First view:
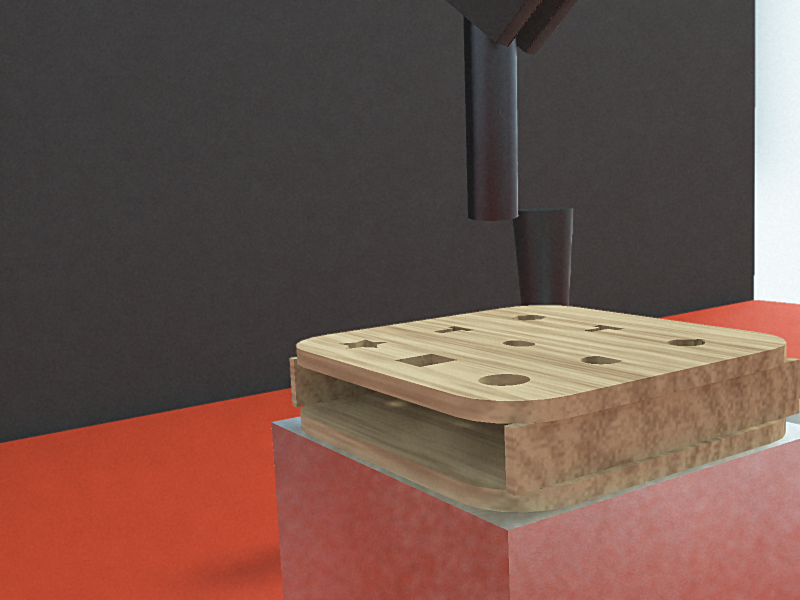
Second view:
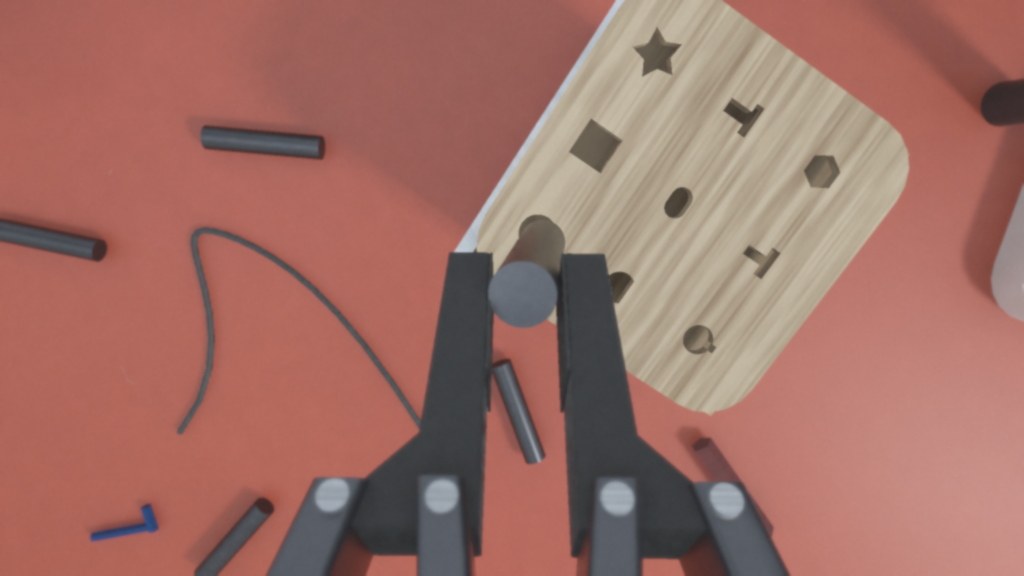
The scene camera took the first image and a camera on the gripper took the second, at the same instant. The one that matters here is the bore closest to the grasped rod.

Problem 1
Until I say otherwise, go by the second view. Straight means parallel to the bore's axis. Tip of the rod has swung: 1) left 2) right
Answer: 2
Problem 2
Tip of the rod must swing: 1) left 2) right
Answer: 1
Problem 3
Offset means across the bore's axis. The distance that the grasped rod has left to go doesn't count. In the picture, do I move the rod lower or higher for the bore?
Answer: Move it lower in the picture.
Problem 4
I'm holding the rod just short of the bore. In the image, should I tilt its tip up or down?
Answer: Down
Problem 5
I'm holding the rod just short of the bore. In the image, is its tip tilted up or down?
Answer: Up
